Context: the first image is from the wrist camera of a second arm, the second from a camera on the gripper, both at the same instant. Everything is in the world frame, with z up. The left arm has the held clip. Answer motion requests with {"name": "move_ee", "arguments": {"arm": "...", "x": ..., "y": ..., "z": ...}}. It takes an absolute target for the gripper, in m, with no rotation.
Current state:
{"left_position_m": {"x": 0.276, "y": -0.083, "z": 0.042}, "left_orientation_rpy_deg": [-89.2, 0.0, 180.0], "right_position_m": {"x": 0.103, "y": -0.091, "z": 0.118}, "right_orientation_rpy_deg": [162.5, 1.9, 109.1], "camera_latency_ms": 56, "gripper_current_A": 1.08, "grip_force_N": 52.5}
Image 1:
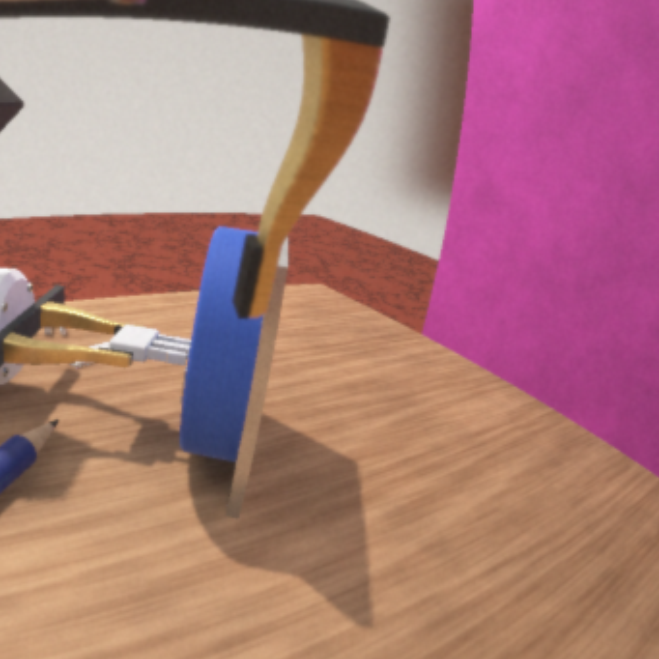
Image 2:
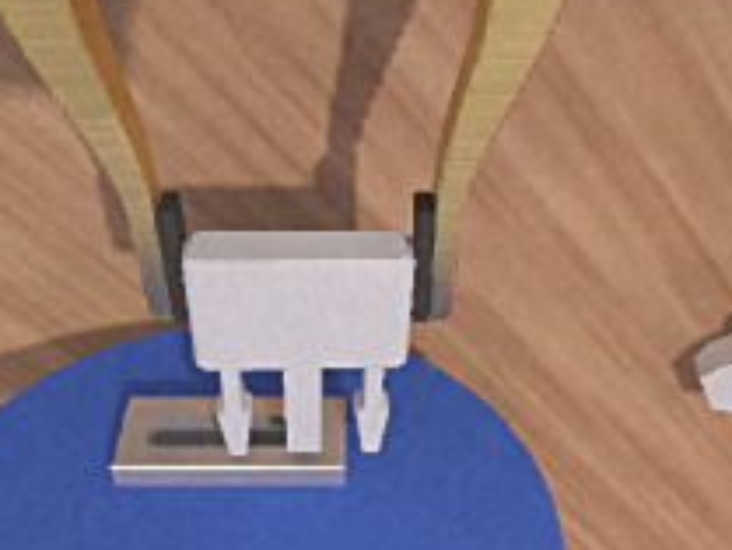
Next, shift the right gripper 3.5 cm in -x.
{"name": "move_ee", "arguments": {"arm": "right", "x": 0.068, "y": -0.091, "z": 0.118}}
